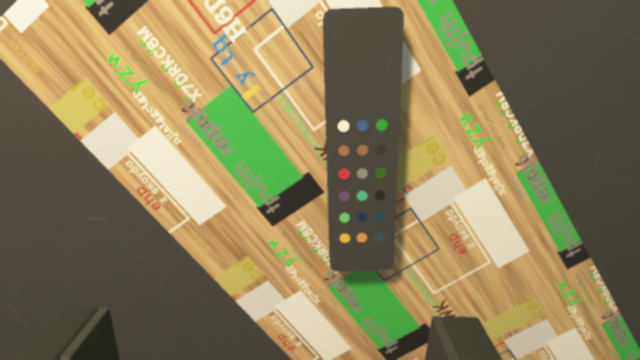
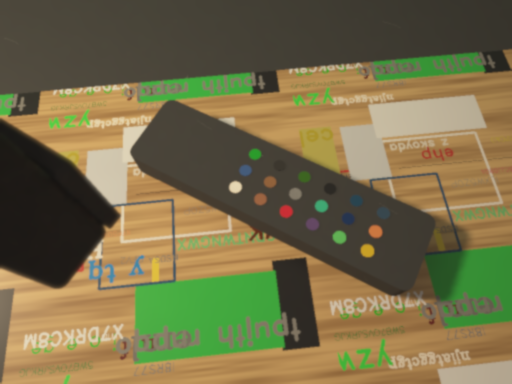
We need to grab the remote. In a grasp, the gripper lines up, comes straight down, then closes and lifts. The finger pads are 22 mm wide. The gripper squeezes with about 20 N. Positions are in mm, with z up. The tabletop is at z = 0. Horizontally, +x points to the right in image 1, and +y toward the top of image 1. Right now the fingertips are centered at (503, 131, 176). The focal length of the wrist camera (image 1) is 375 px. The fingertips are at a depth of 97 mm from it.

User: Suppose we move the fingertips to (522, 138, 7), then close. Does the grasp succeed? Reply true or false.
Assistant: false

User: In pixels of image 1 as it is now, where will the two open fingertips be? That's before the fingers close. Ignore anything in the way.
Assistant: (270, 142) and (389, 146)

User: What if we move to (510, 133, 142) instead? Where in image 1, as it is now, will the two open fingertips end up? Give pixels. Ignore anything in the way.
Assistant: (186, 261) and (421, 267)

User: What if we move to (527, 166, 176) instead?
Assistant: (193, 216) and (548, 226)

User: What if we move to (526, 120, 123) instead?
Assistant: (246, 263) and (445, 268)

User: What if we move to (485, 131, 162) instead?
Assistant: (79, 305) and (352, 312)
